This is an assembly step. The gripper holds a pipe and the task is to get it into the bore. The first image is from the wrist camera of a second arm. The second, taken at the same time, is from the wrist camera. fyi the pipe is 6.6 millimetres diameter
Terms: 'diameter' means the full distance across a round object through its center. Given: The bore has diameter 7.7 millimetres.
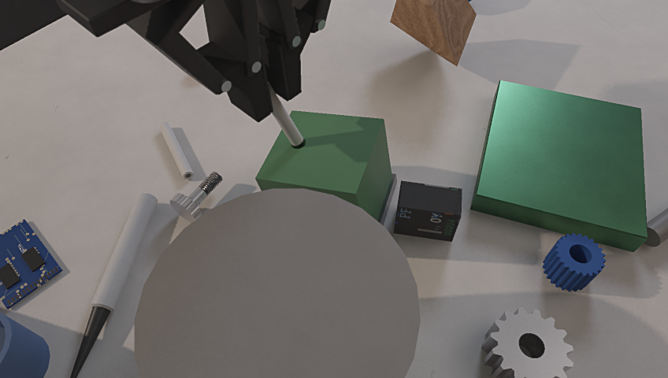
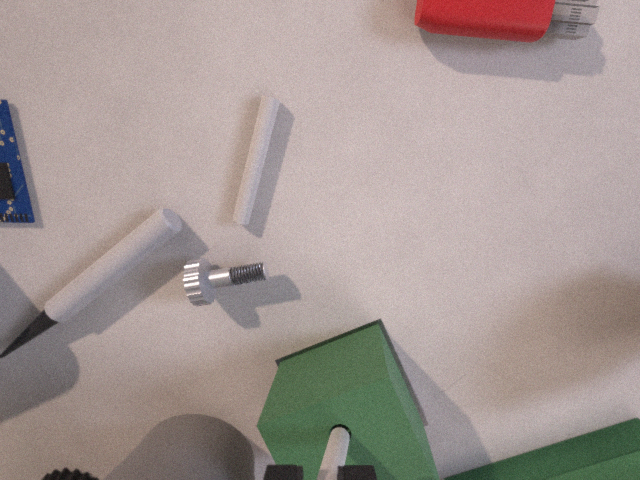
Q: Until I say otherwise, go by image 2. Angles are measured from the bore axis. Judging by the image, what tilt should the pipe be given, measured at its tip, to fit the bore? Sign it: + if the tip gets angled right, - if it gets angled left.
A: -5.9°

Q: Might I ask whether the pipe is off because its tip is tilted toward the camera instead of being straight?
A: No

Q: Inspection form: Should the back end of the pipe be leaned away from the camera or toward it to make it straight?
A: The back end should be leaned 10.9° away from the camera.
